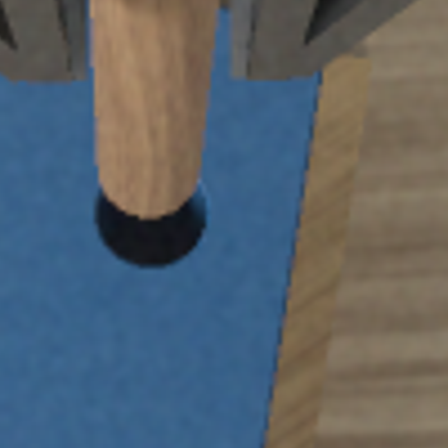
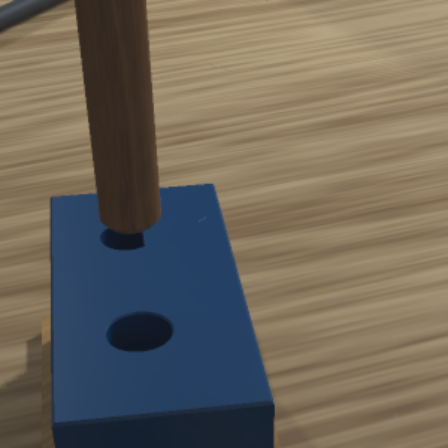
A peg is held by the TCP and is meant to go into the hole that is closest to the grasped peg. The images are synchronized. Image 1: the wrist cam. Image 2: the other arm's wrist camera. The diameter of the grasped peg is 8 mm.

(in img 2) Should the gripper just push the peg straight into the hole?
Yes. It's lined up and straight, so push it straight in.
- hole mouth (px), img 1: (151, 211)
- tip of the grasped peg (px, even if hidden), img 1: (148, 169)
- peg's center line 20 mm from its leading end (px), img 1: (151, 105)
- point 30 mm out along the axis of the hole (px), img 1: (154, 125)
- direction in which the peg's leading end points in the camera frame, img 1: [0.04, 0.18, 0.98]
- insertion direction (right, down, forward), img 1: [0.04, 0.18, 0.98]
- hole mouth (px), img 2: (139, 331)
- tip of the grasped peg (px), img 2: (131, 222)
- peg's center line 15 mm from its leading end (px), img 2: (120, 111)
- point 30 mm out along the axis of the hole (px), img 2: (120, 128)
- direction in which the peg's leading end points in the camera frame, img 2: [0.02, 0.75, 0.66]
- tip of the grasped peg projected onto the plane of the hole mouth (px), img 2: (140, 329)
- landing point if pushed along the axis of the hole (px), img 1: (147, 215)
